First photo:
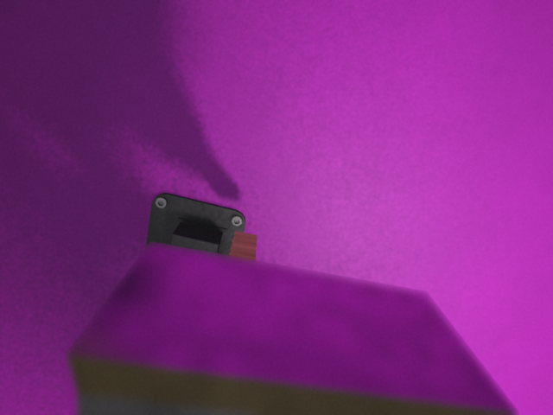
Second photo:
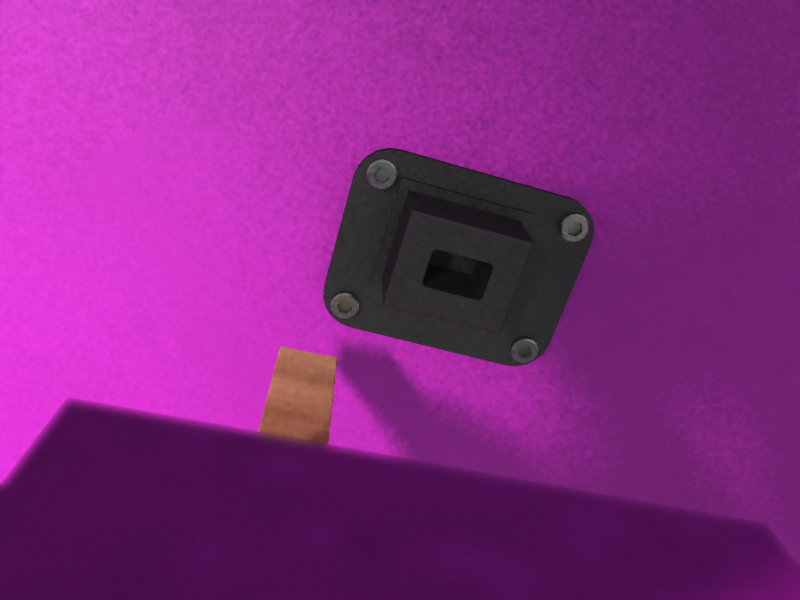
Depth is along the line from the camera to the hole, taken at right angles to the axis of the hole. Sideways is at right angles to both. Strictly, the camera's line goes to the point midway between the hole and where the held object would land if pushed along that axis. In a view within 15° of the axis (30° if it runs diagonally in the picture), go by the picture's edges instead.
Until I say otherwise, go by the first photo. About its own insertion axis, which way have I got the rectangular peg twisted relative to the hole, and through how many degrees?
Counterclockwise, through 3 degrees.
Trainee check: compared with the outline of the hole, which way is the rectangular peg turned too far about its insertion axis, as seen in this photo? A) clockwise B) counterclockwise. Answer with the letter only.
B
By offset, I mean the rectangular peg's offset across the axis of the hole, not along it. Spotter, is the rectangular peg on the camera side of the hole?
Yes
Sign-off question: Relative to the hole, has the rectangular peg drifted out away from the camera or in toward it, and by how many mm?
In toward the camera, 24.3 mm
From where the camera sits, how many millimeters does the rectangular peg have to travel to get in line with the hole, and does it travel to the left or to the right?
22.7 mm, to the left
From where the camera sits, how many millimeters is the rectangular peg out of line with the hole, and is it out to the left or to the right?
22.7 mm, to the right
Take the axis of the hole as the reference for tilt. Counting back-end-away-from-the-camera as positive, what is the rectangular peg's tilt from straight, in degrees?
-2 degrees
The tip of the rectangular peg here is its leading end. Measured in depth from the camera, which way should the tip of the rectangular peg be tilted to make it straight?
Toward the camera
